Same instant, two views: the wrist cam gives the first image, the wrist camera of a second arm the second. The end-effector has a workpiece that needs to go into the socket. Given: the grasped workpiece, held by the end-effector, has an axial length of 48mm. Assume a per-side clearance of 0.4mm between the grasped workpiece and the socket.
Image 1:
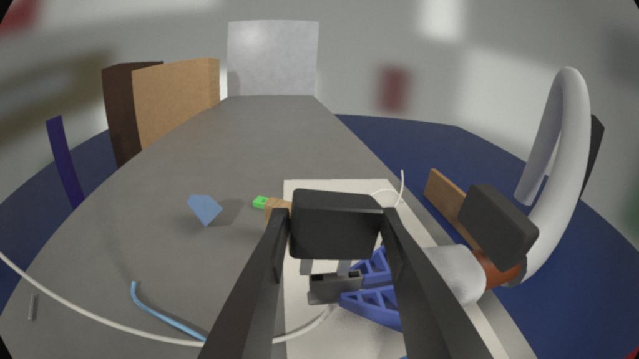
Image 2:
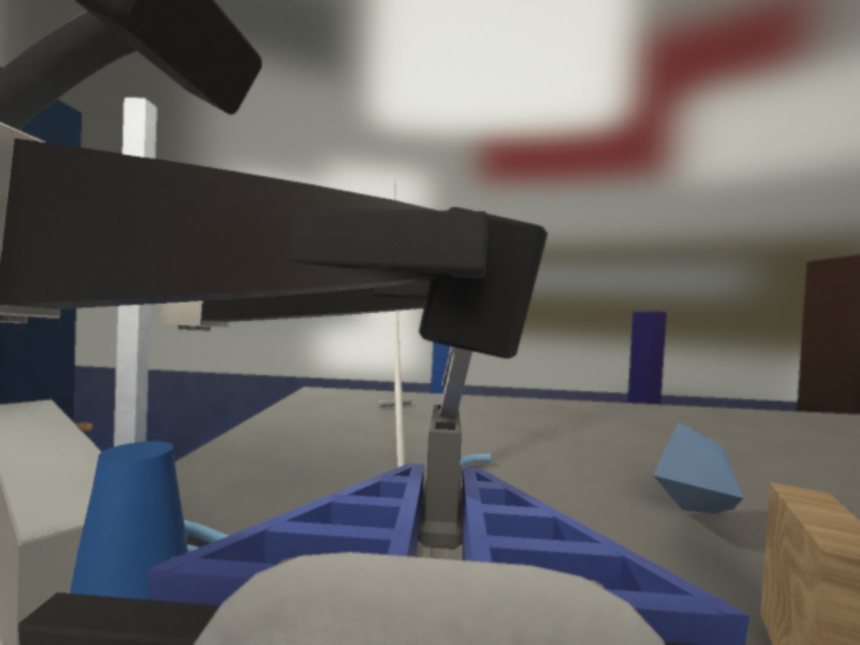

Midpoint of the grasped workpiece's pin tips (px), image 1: (323, 274)
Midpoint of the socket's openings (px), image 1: (335, 276)
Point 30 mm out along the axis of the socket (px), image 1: (339, 240)
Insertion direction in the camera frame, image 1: [-0.03, 0.88, 0.47]
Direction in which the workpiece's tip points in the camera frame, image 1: [-0.15, 0.95, 0.28]
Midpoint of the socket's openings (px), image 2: (445, 415)
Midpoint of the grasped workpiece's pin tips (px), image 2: (447, 400)
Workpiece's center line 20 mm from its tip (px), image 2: (464, 330)
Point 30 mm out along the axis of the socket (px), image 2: (451, 299)
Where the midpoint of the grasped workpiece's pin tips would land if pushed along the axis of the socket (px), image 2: (447, 410)
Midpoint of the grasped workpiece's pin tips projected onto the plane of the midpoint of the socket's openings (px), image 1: (323, 277)
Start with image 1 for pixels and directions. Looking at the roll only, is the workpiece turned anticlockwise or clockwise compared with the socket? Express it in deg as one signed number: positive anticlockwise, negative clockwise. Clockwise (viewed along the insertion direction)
1
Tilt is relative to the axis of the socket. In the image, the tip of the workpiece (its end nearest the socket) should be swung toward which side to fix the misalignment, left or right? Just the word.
right
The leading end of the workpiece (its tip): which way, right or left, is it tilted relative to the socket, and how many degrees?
Left, 6°
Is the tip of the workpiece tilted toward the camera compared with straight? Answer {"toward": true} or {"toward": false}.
{"toward": true}
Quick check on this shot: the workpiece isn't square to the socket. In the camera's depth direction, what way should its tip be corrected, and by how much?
Away from the camera, 12°
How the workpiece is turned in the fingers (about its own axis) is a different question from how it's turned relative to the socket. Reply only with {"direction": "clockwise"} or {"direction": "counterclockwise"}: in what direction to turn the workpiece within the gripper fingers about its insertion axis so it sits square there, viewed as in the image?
{"direction": "clockwise"}
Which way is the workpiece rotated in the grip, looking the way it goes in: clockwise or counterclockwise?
counterclockwise
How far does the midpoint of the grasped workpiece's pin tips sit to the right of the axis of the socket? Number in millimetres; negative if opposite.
-7
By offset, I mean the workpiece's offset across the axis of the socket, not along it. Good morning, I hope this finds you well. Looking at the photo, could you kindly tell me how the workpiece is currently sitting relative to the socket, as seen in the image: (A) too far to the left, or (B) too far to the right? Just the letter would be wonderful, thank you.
A
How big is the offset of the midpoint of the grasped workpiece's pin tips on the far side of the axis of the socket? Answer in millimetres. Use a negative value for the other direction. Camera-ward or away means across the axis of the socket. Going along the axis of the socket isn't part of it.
-1
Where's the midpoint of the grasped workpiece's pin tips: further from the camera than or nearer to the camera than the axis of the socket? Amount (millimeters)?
1 mm nearer
